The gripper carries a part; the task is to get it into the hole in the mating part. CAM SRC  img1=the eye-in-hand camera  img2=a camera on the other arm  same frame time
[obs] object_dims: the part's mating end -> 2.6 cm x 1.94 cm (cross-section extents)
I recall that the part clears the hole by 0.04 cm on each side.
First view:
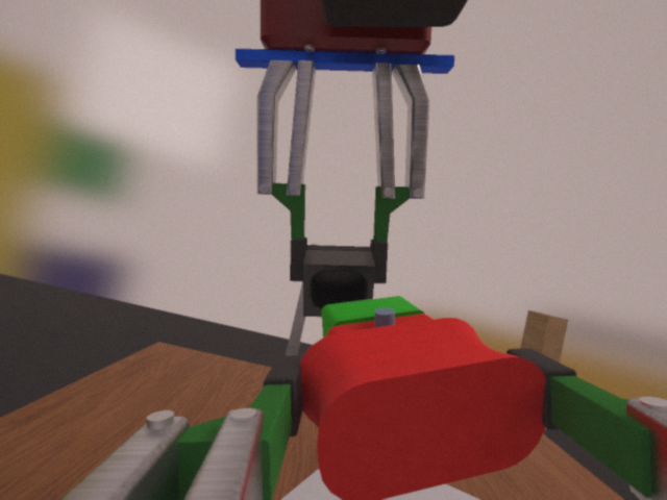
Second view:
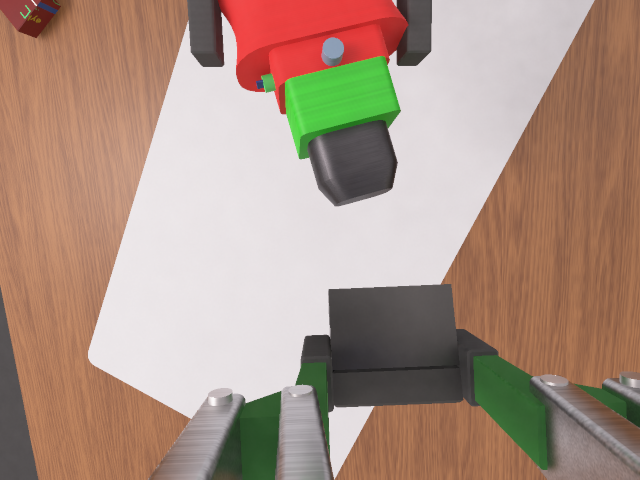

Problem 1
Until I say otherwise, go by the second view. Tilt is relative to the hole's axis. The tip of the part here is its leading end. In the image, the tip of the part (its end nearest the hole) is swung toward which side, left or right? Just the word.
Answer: right
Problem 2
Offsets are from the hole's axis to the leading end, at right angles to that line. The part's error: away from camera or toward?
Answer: Toward the camera.
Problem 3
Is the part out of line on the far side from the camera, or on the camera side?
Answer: On the camera side, 2.1 mm.
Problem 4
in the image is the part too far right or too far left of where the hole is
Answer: too far left
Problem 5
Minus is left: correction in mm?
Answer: 4.1 mm
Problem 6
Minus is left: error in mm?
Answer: -4.1 mm
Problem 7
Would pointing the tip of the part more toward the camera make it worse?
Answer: No
